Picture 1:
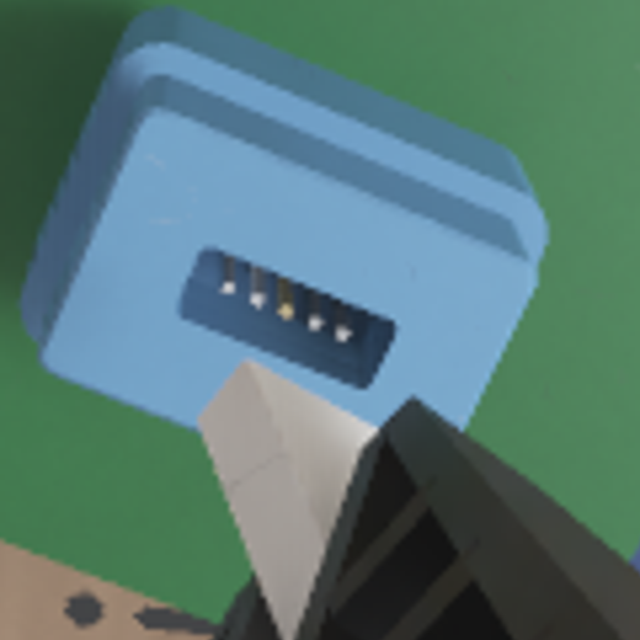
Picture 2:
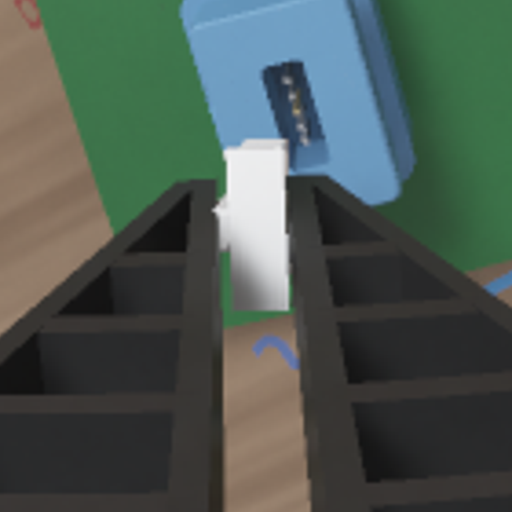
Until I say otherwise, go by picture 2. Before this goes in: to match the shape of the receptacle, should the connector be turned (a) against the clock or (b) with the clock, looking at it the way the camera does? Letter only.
a
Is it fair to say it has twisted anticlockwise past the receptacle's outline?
No
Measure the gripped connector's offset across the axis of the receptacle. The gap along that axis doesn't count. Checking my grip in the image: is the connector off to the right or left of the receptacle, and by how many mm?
Left, 1.9 mm
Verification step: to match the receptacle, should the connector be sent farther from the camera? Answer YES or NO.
NO
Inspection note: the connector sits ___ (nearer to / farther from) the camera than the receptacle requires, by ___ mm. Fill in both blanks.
Farther from, 0.6 mm
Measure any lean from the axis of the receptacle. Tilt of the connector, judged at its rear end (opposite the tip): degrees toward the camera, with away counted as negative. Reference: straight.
17°
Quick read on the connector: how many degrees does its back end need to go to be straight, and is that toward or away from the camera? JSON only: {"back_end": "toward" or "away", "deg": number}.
{"back_end": "away", "deg": 17}
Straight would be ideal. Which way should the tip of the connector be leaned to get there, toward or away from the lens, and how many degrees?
Toward the lens, 17°
